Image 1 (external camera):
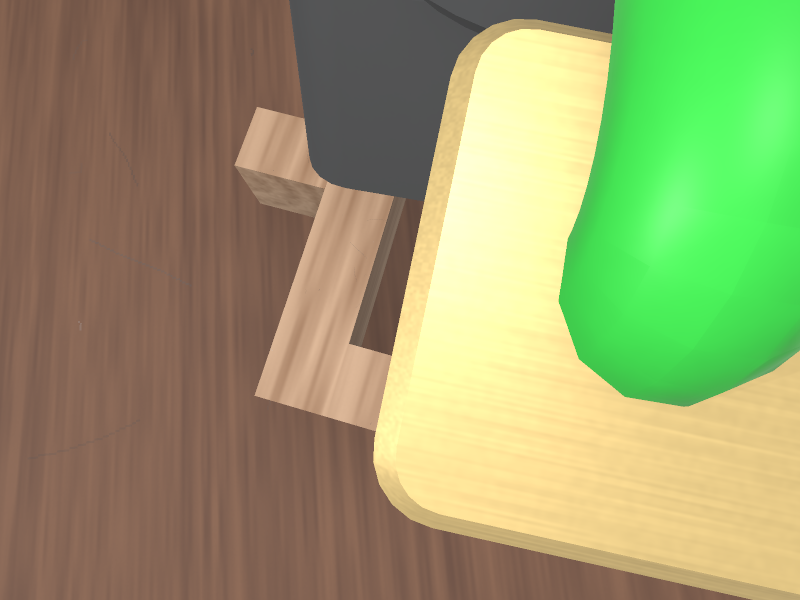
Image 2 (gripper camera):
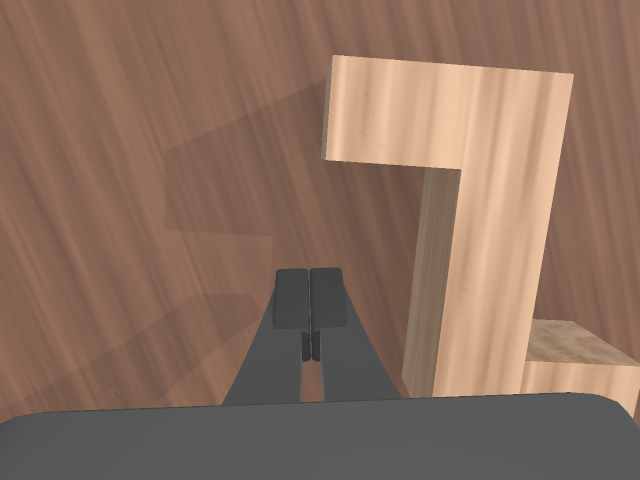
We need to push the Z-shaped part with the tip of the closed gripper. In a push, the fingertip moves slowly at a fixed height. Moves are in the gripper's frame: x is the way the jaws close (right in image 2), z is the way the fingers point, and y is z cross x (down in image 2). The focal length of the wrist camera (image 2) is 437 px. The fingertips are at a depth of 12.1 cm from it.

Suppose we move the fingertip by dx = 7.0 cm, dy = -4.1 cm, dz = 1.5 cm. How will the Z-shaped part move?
It slides, and turns clockwise by about 30° (seen from above).

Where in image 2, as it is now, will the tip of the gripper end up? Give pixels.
(570, 116)

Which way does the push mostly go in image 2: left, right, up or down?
right

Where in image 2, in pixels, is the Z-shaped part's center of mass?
(471, 254)
